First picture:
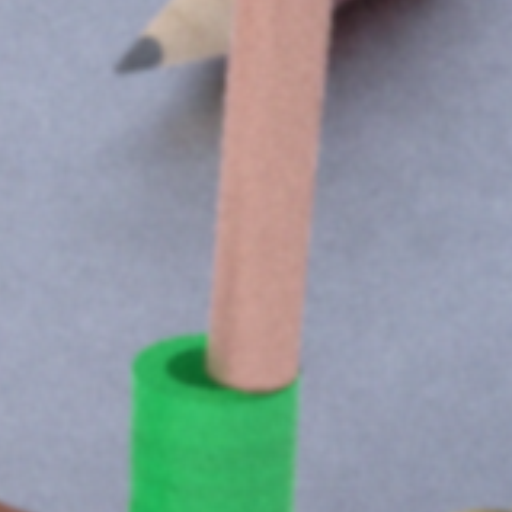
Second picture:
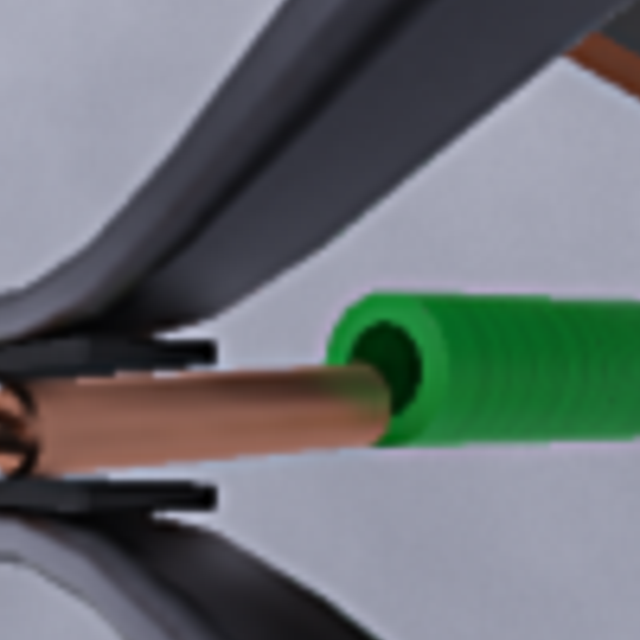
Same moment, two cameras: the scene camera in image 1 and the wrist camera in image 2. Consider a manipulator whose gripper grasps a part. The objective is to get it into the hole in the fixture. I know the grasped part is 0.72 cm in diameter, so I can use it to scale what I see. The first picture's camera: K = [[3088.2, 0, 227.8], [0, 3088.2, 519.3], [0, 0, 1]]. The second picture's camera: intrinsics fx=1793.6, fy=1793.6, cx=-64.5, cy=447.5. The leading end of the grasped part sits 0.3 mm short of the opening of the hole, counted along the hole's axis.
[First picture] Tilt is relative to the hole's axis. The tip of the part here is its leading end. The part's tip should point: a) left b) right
b
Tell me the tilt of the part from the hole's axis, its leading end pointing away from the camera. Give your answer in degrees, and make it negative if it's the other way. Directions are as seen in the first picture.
1
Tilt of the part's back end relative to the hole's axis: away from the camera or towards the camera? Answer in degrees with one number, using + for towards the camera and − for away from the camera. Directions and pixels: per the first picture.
1
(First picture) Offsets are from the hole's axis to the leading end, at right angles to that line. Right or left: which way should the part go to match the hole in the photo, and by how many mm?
Left, 3 mm
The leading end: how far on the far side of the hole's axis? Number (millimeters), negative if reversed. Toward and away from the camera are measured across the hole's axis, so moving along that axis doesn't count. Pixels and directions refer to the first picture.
-2
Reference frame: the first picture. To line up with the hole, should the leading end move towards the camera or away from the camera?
away
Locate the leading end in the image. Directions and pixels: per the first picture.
(251, 376)
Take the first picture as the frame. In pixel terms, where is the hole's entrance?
(215, 367)
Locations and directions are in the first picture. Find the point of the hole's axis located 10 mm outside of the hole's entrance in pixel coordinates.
(219, 250)
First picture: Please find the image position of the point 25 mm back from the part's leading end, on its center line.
(276, 76)
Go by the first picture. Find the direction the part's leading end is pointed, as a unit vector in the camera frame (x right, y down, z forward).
[-0.07, 0.87, 0.48]
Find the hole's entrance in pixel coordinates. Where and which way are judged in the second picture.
(383, 369)
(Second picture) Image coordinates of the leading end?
(364, 404)
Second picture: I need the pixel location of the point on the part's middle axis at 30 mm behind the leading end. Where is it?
(88, 425)
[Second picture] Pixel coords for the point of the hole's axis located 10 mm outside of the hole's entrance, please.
(299, 369)
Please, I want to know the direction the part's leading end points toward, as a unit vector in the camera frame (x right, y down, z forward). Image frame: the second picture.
[0.83, -0.06, 0.56]
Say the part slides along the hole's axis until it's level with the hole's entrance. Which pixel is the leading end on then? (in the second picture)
(366, 404)
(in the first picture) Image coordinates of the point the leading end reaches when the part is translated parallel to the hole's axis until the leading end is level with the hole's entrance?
(251, 380)
